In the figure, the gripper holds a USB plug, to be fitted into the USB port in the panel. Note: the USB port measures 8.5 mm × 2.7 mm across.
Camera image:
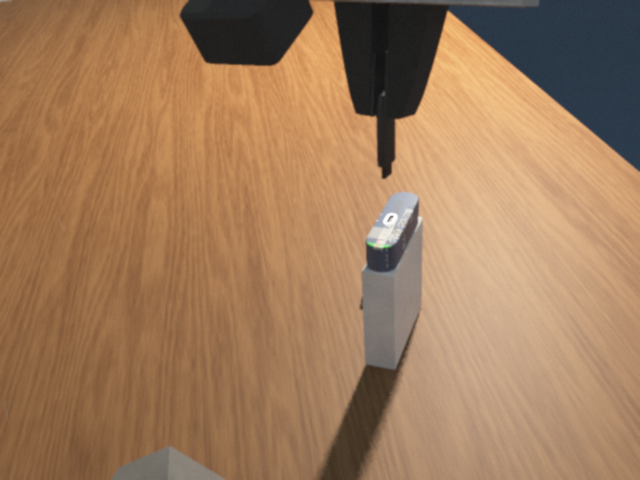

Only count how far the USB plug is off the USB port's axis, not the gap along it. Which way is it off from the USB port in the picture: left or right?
Left
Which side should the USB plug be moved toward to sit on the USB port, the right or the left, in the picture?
right
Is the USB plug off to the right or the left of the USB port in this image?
The left
